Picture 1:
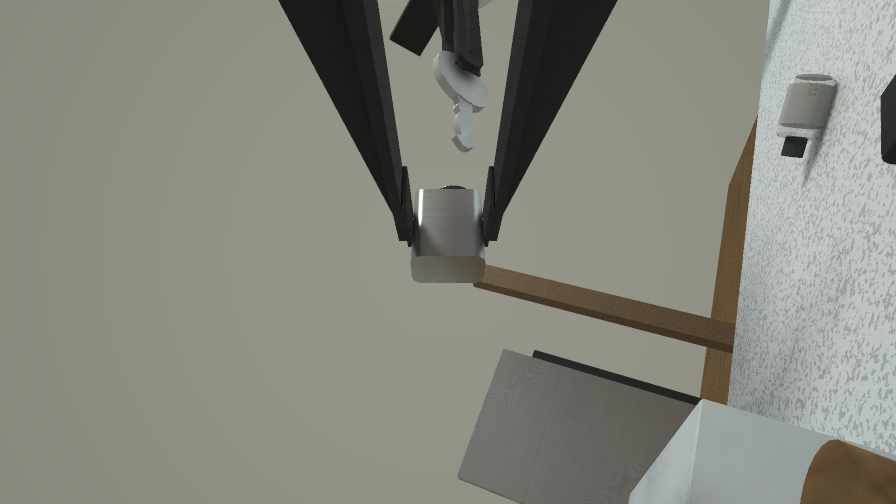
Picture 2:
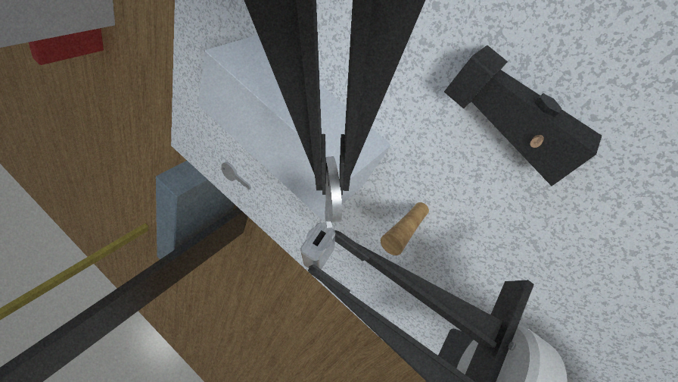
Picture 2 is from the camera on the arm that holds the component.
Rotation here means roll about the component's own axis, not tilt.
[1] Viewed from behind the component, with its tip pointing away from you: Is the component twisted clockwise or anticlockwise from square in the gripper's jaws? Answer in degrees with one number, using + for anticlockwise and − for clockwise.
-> 9
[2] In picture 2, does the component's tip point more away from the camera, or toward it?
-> Away
